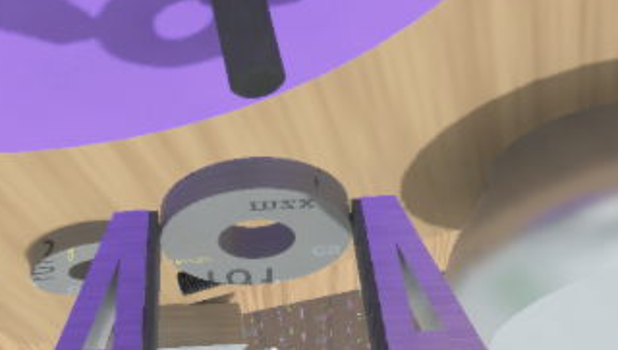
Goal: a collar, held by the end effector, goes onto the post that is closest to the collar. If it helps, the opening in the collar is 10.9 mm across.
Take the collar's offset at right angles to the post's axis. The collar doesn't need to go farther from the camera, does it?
No, it doesn't.

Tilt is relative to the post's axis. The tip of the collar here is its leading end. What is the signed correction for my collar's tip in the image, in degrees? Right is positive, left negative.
-8°

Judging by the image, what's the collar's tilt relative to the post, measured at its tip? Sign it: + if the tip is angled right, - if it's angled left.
8°

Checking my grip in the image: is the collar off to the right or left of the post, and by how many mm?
Left, 4.4 mm

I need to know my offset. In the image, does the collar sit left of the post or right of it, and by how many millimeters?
Left of it, 4.4 mm

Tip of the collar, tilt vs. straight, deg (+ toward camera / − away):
-7°

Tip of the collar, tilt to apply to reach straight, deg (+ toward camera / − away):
7°

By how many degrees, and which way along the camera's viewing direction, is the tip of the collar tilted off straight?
7° away from the camera
